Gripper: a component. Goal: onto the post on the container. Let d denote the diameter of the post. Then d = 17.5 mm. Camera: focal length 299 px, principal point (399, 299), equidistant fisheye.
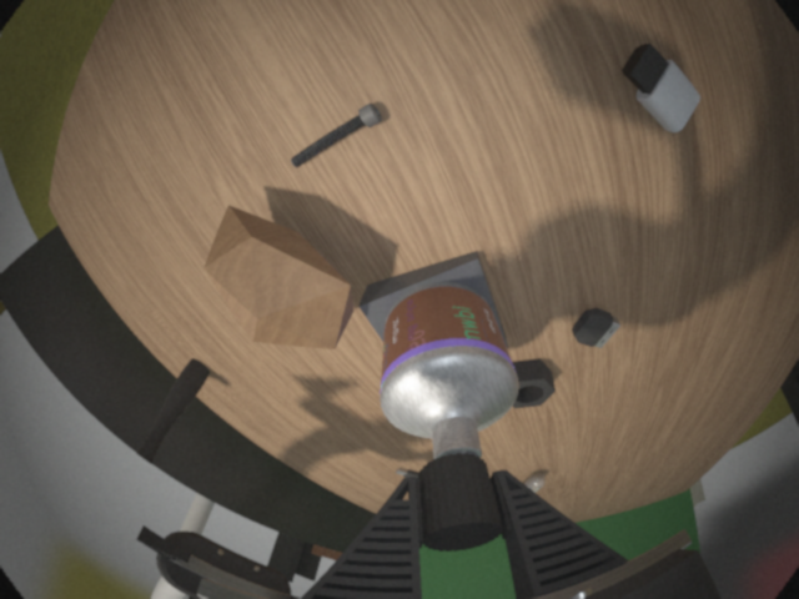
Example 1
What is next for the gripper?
Swing the component's back end 3 degrees to the left and 11 degrees further from the camera, pivoting on its leading end. Move the component 2.4 mm to the right and 4.1 mm further from the camera. Then guide it straight on.
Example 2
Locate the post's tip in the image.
(458, 459)
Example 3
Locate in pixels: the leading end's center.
(453, 473)
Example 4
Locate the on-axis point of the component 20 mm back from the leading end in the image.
(461, 524)
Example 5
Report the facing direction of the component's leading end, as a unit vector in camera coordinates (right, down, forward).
[0.00, -0.38, 0.93]
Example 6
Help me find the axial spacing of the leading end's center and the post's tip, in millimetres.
7.2 mm
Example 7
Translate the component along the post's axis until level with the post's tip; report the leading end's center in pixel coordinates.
(451, 455)
